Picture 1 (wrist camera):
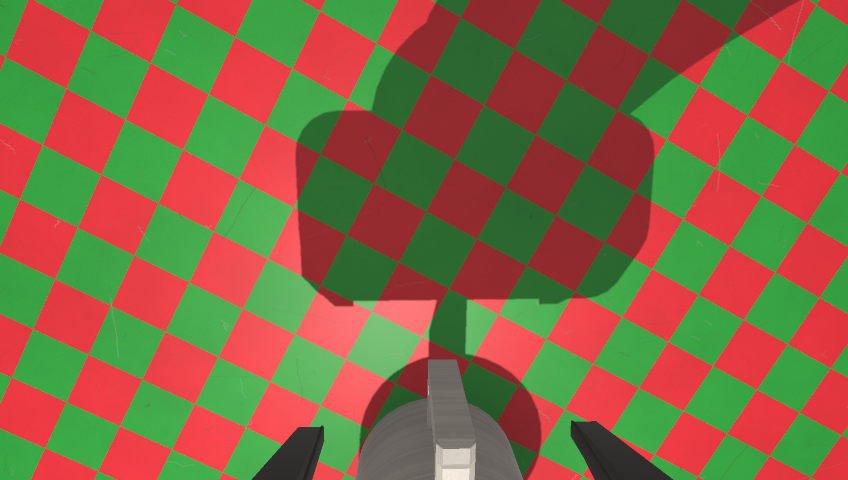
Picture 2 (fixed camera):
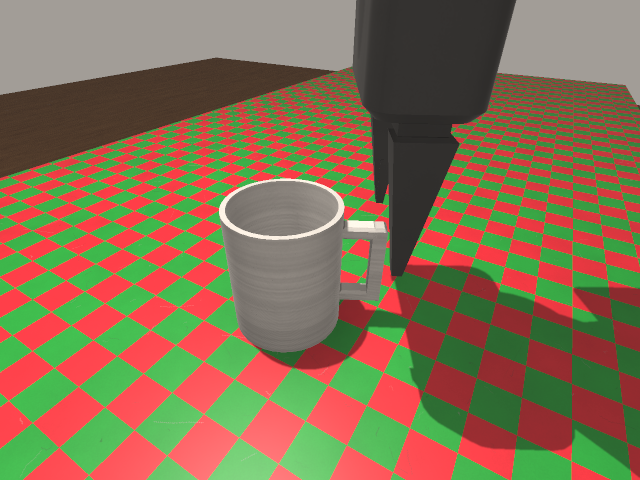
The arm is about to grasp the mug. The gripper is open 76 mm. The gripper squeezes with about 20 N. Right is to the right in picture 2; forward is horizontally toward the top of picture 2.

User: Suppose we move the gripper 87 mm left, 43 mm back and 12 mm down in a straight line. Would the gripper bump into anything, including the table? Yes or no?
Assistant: Yes
